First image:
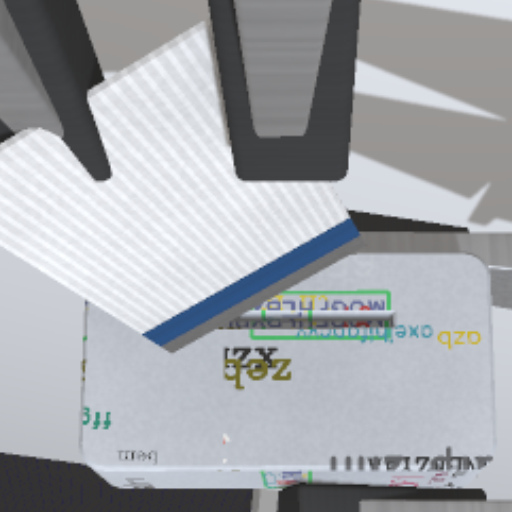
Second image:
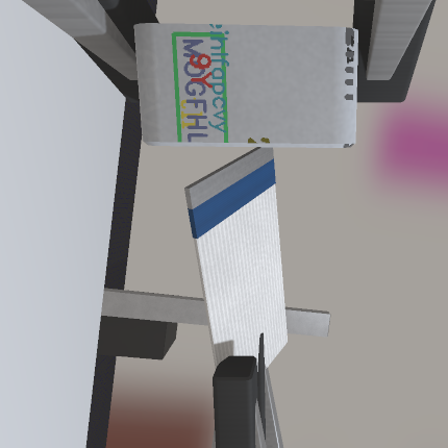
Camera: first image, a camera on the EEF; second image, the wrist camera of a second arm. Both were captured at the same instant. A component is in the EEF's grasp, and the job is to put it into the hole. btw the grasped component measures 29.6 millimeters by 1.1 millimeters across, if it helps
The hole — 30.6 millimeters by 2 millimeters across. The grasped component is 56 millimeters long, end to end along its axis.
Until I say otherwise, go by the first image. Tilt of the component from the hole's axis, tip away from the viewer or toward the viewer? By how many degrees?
Away, 1°
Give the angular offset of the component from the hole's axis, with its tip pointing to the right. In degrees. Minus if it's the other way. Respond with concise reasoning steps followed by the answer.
Tip at (265, 297)
30 mm back along its center line: (186, 217)
If it were straight, that would be at (253, 202)
The difference has a component of 69.2 px to the left
At about 9.54 px/mm, that's 69.2 / 9.54 = 7.3 mm
Its rear end leans asin(7.3 / 30) = 14° that way, so its tip points to the right
=> 14
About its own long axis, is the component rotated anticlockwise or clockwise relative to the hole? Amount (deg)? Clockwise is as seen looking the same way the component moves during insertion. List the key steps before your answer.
Across its tip, its midline runs from (171, 349) to (363, 243)
Matched to the hole, that would run from (162, 305) to (374, 288)
So it's rolled about 25° anticlockwise
=> Anticlockwise, 25°
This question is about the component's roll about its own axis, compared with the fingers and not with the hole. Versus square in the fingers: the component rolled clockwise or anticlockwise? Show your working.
Across its tip, its midline runs from (171, 349) to (363, 243)
Square in the fingers, that would run from (162, 304) to (374, 289)
So it's rolled about 26° anticlockwise
=> Anticlockwise
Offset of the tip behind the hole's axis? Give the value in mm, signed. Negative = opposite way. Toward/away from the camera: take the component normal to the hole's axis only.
1.7
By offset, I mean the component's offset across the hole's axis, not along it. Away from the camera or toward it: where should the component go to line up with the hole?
Toward it
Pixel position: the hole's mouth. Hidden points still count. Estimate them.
(281, 319)
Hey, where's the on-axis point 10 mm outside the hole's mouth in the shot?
(279, 295)
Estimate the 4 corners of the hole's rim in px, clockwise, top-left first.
(170, 312), (393, 312), (393, 326), (169, 327)
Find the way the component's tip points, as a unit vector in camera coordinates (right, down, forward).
[0.24, 0.15, 0.96]
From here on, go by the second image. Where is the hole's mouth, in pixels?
(238, 136)
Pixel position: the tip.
(233, 161)
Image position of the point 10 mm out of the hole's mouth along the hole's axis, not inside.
(240, 188)
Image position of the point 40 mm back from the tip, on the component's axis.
(252, 324)
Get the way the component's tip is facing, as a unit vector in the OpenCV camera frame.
[-0.02, -0.88, -0.47]
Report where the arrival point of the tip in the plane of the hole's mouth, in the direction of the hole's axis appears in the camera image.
(232, 136)
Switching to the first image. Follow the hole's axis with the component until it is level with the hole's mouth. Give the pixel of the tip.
(267, 309)
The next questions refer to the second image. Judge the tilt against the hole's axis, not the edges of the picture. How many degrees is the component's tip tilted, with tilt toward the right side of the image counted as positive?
-4°
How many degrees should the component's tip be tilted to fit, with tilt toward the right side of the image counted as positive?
4°
